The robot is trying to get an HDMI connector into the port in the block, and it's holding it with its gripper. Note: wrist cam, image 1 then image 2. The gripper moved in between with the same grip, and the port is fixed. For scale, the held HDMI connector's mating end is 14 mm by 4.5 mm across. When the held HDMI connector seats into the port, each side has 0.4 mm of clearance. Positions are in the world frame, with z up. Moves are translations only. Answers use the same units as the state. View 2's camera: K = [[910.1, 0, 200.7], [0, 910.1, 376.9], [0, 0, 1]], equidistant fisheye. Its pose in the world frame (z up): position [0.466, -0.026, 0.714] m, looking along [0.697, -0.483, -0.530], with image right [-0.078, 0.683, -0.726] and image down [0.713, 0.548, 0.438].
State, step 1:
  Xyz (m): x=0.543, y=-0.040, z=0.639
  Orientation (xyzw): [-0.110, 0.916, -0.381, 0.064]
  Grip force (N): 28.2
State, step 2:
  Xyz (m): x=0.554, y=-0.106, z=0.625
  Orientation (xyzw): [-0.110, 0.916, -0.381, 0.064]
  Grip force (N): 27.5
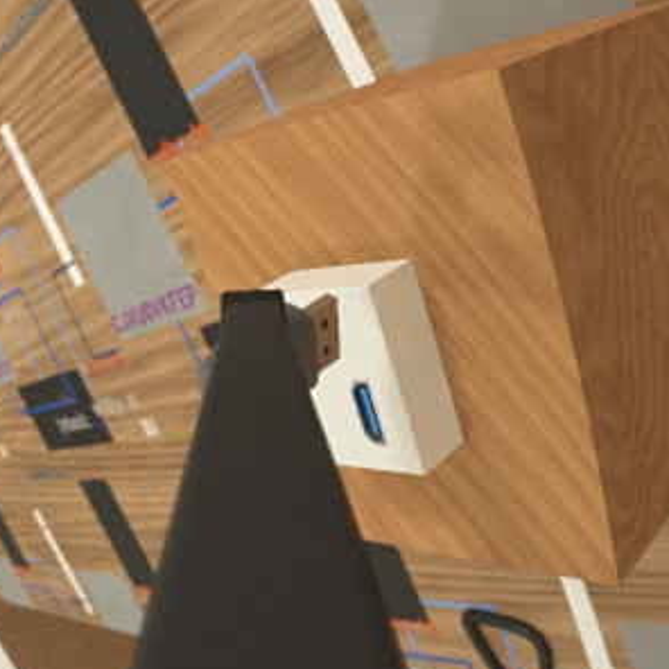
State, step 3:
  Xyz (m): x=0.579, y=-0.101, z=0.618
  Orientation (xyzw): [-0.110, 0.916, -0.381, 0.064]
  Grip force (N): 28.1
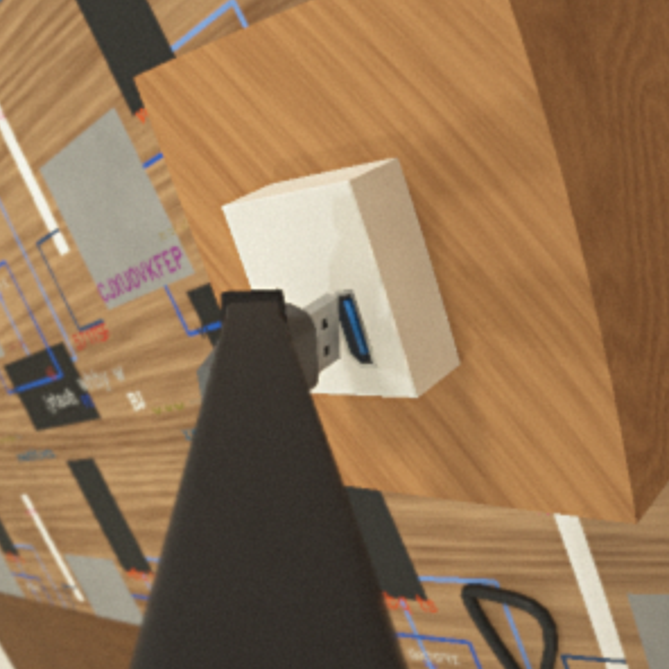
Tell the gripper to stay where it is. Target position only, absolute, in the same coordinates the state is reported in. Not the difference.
x=0.579, y=-0.101, z=0.618
